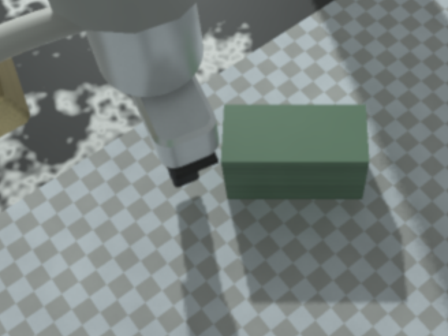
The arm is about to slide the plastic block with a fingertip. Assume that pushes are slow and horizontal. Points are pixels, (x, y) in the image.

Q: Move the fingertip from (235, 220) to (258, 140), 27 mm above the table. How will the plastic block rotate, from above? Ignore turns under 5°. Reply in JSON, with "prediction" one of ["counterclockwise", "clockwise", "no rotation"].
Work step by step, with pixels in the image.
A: In the image, it goes mostly up.
The center of mass is at (294, 153).
The push's line passes left of the center of mass.
Pushing up, left of the center of mass, turns it clockwise.
Answer: {"prediction": "clockwise"}
